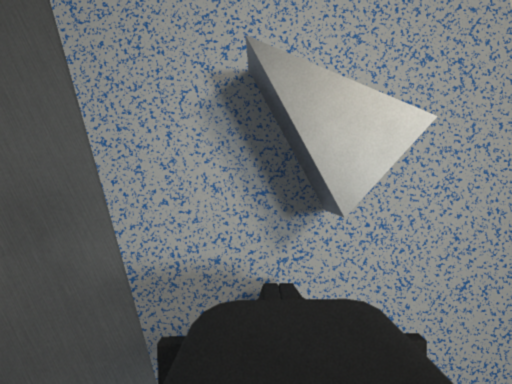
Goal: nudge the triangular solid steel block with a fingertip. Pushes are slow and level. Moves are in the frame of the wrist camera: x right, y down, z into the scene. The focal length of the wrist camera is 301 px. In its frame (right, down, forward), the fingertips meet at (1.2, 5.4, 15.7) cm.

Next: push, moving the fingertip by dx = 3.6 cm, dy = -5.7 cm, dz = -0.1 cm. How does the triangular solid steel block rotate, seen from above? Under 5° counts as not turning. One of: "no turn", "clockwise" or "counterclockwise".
counterclockwise

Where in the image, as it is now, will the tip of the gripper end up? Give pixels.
(347, 184)
